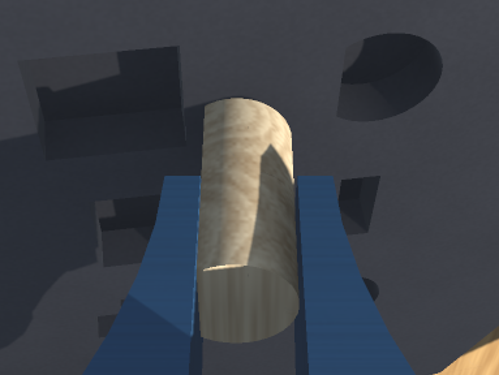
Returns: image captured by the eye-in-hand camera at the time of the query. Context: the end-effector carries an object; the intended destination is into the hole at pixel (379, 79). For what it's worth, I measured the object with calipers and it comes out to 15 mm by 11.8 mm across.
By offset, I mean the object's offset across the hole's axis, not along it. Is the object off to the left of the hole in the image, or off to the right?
It's off to the left.

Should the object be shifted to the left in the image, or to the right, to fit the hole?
It should be shifted to the right.

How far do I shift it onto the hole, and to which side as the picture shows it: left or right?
20.7 mm to the right

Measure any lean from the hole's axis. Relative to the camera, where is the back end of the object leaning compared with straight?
Toward the camera

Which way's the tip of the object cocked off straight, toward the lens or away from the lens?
Away

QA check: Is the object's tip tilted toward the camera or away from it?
The tip is tilted 10° away from the camera.

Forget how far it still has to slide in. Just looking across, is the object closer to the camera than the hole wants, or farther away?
farther away

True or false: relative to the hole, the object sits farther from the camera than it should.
True

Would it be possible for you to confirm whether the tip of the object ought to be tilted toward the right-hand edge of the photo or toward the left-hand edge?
It ought to be tilted toward the left-hand edge.

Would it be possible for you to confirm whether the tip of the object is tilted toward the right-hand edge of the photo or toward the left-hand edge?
It is tilted toward the right-hand edge.

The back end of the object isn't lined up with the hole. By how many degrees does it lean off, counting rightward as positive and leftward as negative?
-6°
